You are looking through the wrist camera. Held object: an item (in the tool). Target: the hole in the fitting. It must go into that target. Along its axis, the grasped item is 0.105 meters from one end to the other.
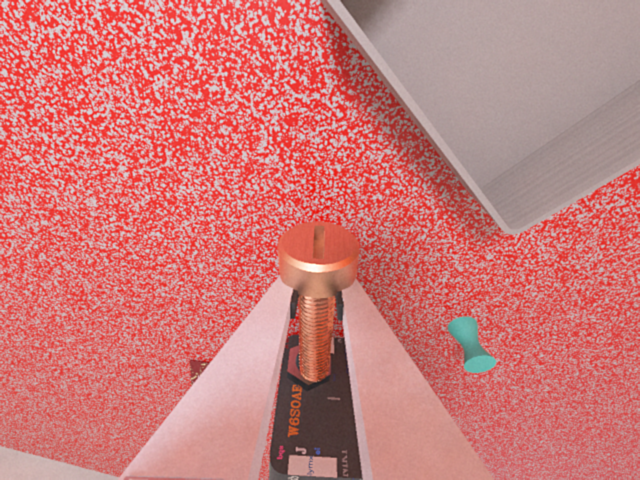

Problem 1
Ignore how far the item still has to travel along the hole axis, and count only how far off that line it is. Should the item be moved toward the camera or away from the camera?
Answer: away from the camera
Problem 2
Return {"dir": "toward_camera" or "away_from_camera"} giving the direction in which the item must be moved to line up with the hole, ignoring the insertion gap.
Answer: {"dir": "away_from_camera"}
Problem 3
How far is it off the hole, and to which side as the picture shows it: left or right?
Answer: 4 mm to the right
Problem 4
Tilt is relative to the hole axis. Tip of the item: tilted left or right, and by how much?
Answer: Right by 4°
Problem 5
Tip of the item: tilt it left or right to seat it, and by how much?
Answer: Left by 4°
